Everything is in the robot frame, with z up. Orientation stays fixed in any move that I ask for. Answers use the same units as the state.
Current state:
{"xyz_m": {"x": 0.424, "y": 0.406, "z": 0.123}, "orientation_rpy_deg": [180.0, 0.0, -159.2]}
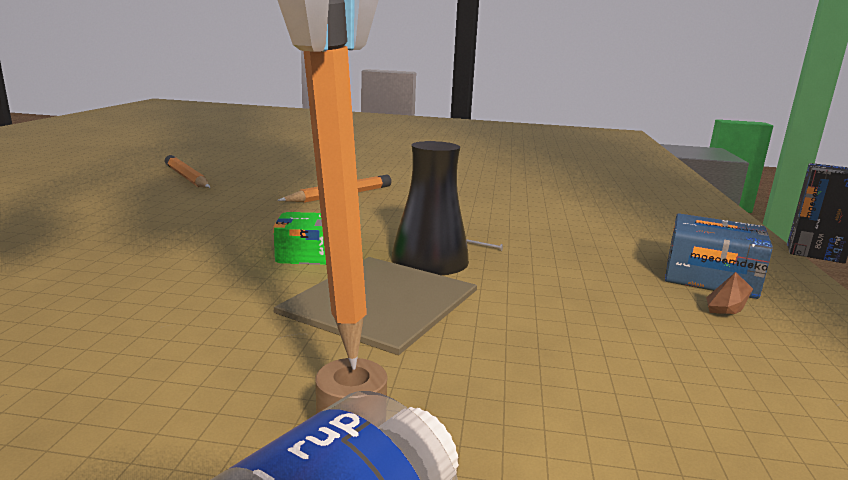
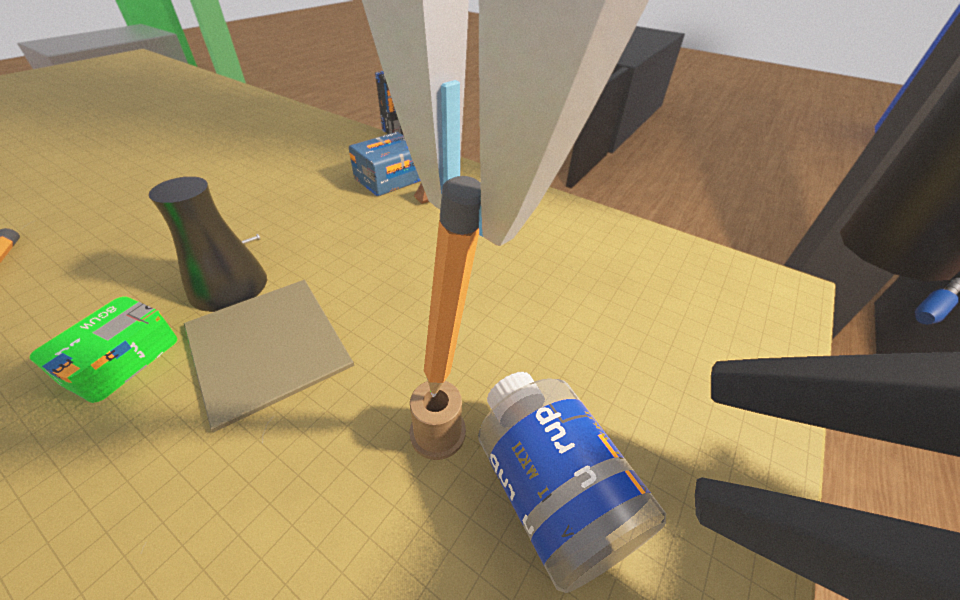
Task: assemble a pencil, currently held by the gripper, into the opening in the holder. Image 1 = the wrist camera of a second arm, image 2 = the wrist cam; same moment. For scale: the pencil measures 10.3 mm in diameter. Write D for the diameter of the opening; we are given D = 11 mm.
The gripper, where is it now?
{"x": 0.424, "y": 0.406, "z": 0.123}
